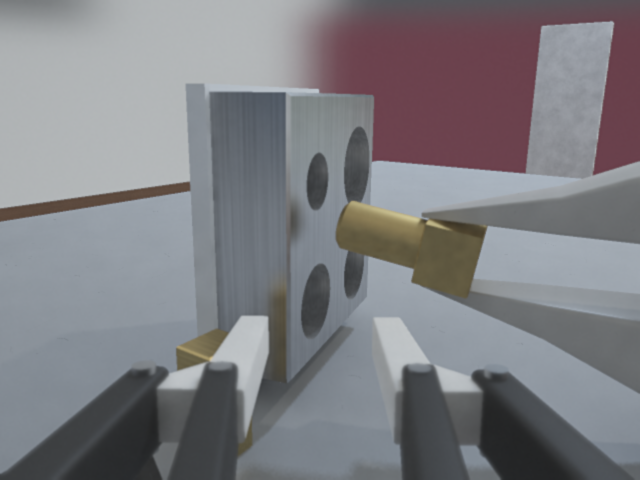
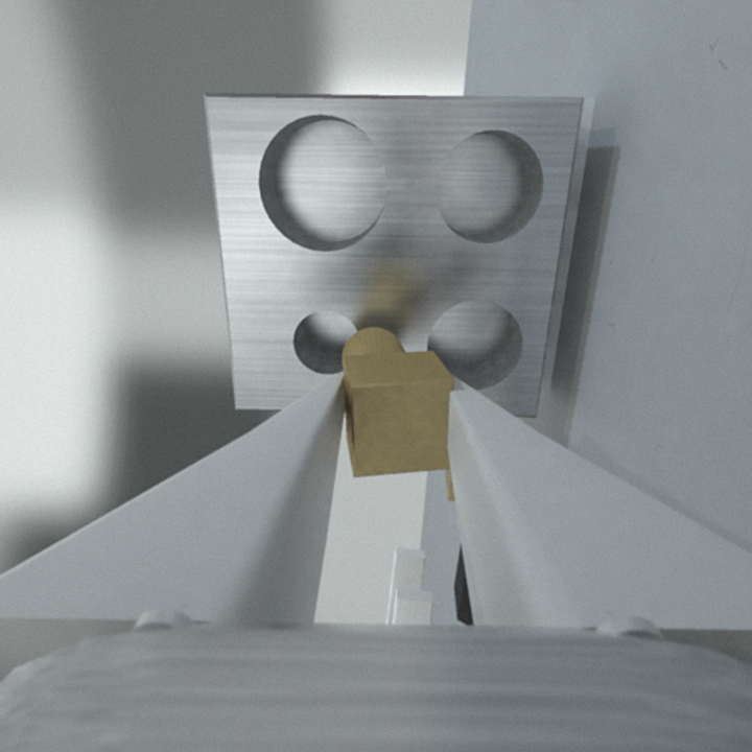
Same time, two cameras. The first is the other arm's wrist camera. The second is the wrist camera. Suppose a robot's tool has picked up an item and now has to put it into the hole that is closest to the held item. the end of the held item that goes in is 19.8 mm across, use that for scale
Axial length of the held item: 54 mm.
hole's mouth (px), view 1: (317, 181)
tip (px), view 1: (342, 223)
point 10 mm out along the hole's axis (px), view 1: (341, 183)
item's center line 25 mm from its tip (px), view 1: (402, 239)
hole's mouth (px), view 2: (326, 343)
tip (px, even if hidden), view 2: (371, 355)
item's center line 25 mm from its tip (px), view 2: (383, 383)
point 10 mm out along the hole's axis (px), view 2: (323, 353)
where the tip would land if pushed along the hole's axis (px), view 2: (373, 344)
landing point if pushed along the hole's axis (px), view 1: (317, 221)
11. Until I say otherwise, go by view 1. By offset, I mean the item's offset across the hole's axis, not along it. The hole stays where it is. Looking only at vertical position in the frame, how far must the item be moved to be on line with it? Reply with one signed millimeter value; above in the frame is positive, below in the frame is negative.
+15.7 mm
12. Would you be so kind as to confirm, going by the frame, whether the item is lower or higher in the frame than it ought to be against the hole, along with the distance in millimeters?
Lower, 15.7 mm
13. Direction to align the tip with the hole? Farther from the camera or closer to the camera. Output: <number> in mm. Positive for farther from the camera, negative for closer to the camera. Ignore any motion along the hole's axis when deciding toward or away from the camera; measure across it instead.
-3.3
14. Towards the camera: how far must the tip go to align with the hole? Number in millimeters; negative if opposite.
+3.3
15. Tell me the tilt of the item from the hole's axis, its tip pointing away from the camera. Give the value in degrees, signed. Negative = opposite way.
-4
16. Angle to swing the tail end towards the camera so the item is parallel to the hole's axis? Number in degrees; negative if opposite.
+4
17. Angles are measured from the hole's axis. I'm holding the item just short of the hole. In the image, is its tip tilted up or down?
Up
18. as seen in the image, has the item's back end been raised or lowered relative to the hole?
it's been lowered.
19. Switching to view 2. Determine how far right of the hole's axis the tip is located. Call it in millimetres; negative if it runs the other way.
+15.6
